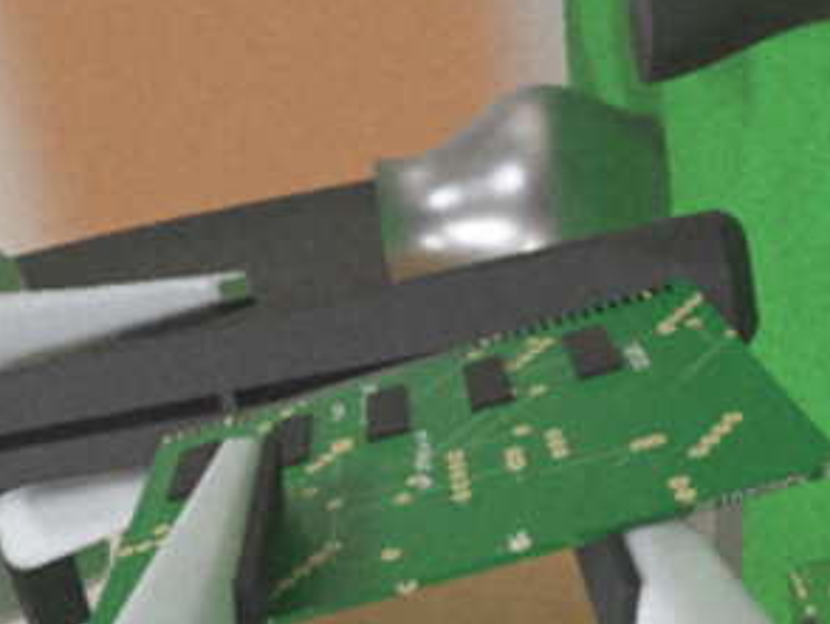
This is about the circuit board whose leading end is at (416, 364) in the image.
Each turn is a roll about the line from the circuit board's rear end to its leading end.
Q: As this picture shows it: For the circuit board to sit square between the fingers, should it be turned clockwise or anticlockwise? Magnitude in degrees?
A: 17.1 degrees clockwise

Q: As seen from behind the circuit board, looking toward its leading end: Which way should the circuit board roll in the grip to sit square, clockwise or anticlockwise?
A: clockwise

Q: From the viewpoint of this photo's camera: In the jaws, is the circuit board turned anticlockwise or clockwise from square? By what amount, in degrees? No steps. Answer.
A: 17.1 degrees anticlockwise

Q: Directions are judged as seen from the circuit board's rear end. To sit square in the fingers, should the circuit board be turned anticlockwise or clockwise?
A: clockwise
